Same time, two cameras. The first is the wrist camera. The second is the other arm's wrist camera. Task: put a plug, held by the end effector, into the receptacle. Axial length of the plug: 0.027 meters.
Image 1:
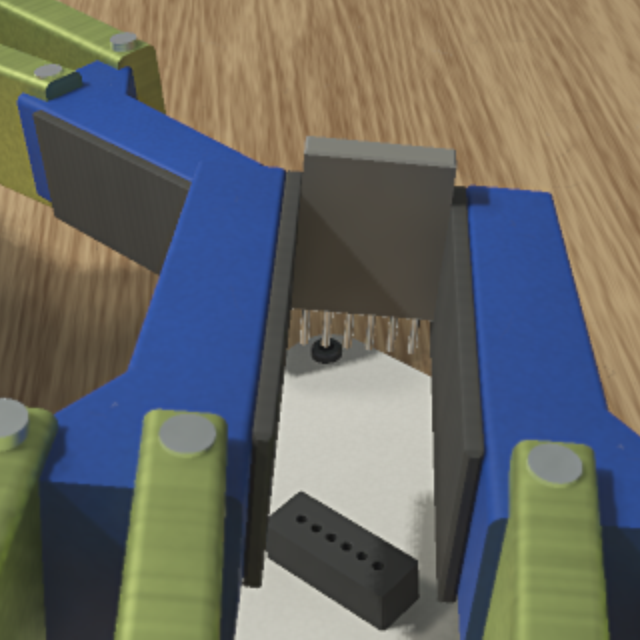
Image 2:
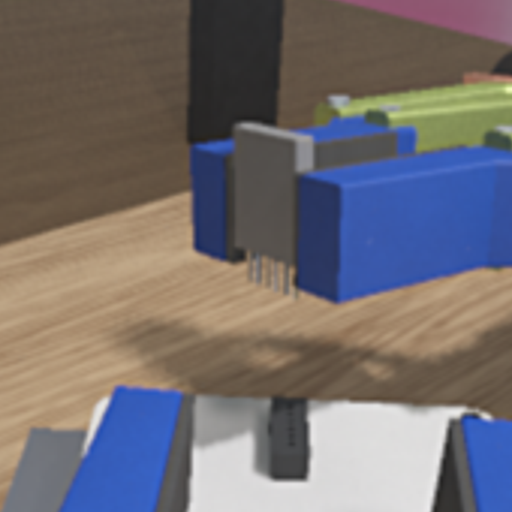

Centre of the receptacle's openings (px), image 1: (339, 541)
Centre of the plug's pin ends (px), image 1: (357, 346)
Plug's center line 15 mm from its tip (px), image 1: (370, 243)
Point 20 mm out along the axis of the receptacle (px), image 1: (330, 418)
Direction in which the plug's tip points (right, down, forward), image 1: [-0.10, 0.84, 0.53]
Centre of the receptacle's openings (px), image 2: (290, 424)
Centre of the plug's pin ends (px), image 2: (272, 289)
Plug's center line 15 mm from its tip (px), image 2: (272, 204)
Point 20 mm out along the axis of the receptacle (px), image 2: (297, 330)
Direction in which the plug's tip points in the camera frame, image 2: [-0.02, 0.92, 0.40]
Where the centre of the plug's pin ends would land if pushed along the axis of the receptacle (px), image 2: (263, 422)
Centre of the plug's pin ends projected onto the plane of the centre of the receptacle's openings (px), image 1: (367, 519)
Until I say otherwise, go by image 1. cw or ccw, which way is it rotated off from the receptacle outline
ccw
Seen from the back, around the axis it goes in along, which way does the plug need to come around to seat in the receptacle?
Clockwise
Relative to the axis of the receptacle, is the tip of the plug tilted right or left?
Left
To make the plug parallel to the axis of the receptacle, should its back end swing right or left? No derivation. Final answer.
Left
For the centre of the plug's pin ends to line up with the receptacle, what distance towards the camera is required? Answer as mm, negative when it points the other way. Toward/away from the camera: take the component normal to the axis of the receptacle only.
+3.4
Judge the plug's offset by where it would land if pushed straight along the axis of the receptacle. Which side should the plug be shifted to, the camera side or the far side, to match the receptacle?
The camera side, 3.4 mm.
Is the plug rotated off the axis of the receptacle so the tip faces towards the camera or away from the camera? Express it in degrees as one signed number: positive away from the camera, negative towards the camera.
+2.8
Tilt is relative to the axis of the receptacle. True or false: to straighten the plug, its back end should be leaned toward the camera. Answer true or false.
false
